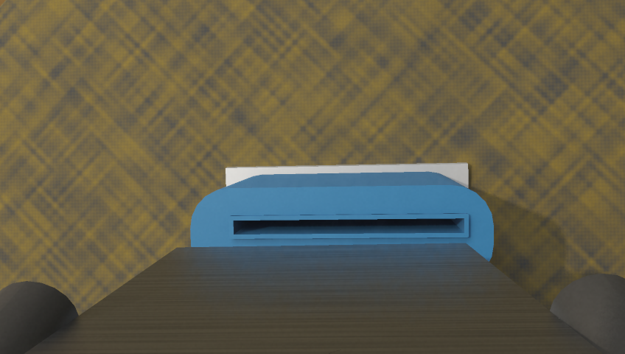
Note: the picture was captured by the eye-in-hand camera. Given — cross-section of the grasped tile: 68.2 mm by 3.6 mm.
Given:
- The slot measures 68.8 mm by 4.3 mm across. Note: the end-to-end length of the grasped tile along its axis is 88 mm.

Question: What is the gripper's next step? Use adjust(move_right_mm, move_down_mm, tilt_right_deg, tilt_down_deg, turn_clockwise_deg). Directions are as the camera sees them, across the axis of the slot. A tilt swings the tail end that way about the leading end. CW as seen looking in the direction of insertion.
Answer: adjust(5.1, -0.3, -3, 0, 0)

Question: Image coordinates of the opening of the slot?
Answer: [346, 226]

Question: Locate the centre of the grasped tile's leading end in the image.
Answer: [320, 252]

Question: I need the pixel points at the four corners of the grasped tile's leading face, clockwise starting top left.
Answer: [177, 247], [465, 242], [465, 258], [177, 262]

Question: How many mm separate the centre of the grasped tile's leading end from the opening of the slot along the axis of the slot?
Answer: Hard to tell from nearly end-on: probably 34 to 52 mm. A look from the side would help.

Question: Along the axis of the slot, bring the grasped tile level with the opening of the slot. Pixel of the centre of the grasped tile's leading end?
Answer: [329, 227]

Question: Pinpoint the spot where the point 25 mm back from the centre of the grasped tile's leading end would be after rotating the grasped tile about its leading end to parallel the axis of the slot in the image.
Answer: [309, 279]

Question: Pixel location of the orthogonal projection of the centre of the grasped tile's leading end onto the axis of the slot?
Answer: [341, 251]

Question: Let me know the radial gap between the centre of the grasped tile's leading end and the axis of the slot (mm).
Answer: 5.1
